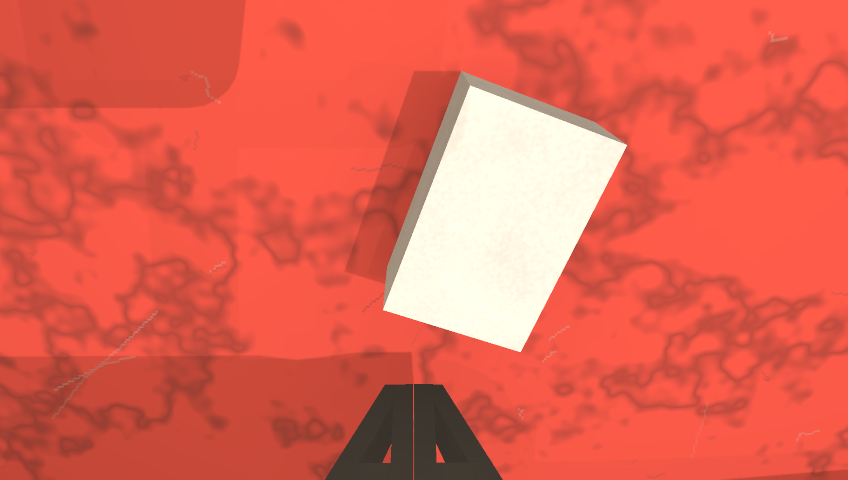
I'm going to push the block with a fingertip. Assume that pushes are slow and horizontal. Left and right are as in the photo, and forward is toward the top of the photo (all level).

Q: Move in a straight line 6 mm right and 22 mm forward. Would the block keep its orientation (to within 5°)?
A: Yes
